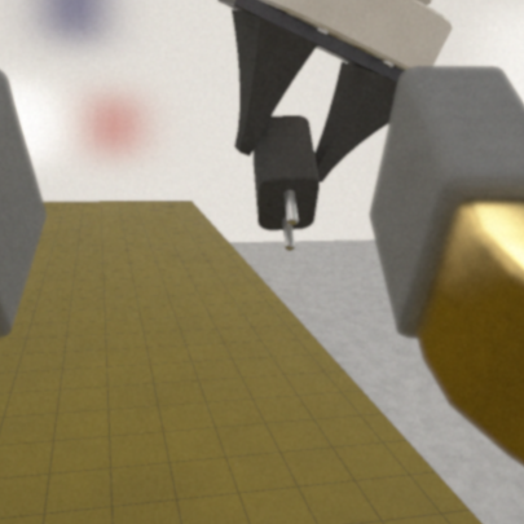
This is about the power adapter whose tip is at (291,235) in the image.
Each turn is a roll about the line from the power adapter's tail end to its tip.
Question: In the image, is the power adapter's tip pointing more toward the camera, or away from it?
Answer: toward
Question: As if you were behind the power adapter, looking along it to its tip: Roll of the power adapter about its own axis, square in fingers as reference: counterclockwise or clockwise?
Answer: clockwise
